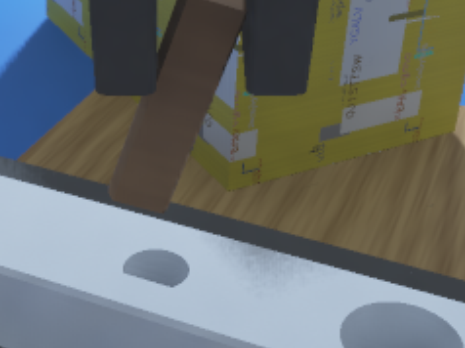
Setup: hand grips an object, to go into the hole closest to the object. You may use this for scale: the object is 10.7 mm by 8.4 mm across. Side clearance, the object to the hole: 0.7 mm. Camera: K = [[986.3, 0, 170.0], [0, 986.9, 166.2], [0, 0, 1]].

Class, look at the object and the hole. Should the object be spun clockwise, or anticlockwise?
clockwise
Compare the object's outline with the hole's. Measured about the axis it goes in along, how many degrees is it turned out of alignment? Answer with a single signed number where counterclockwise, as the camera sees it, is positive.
+24 degrees
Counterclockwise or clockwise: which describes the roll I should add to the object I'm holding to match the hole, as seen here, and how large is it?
Clockwise, 24°.
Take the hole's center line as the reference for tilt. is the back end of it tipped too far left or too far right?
right
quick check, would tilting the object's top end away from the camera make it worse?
no
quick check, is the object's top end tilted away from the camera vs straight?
no
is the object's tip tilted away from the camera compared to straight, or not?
yes
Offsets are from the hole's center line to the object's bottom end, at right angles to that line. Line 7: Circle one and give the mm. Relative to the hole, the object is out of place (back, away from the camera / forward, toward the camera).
Forward, toward the camera, 4.1 mm
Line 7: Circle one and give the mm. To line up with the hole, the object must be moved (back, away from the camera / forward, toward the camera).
Back, away from the camera, 4.1 mm
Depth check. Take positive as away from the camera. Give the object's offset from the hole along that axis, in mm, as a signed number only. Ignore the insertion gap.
-4.1
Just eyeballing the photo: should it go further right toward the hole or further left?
It should go further right.
